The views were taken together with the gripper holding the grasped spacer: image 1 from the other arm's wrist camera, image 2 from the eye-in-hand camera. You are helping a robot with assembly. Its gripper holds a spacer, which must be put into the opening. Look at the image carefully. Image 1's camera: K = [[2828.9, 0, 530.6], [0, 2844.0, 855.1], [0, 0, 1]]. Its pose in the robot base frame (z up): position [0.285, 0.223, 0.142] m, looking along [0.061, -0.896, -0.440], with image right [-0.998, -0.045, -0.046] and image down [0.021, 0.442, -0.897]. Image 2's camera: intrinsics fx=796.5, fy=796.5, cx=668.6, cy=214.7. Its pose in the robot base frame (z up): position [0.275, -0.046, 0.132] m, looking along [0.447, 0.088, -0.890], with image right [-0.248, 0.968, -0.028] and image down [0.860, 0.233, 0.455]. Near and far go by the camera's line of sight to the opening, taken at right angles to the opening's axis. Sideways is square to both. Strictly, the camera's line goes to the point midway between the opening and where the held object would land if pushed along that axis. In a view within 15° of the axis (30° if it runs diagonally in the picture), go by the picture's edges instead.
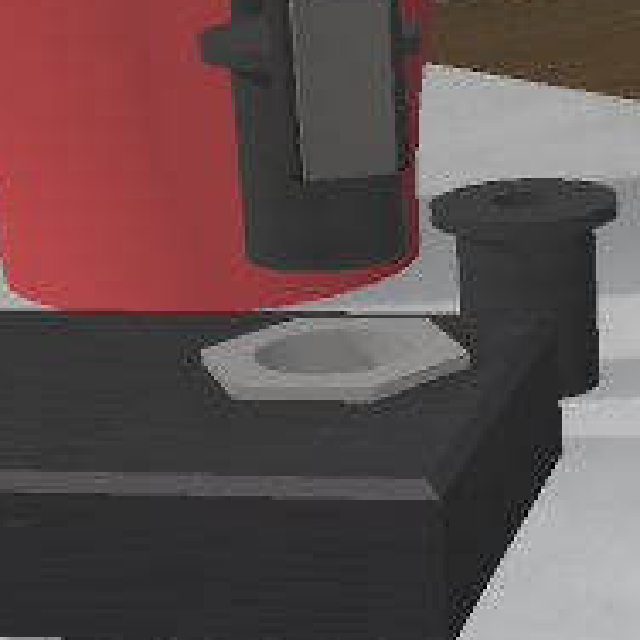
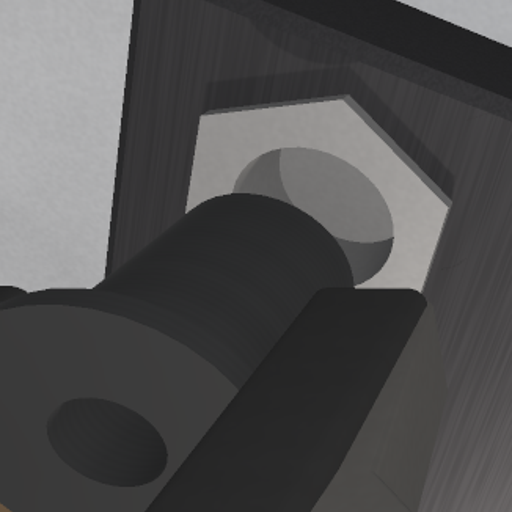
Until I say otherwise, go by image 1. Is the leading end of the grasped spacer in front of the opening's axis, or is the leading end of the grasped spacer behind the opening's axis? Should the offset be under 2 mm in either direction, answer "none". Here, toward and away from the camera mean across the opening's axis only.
none
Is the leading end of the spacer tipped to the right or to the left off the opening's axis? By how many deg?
0°
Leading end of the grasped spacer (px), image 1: x=326, y=251
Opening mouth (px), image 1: x=333, y=351
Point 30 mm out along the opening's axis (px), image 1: x=311, y=68
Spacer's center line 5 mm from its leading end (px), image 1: x=322, y=204
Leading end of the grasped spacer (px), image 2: x=263, y=274
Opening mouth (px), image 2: x=313, y=221
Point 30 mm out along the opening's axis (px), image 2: x=141, y=408
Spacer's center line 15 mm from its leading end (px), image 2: x=173, y=372
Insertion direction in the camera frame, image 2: [0.03, -0.45, 0.89]
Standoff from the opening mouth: 10.8 mm
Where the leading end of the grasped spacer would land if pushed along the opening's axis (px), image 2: x=312, y=221
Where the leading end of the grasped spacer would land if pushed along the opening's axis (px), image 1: x=333, y=350
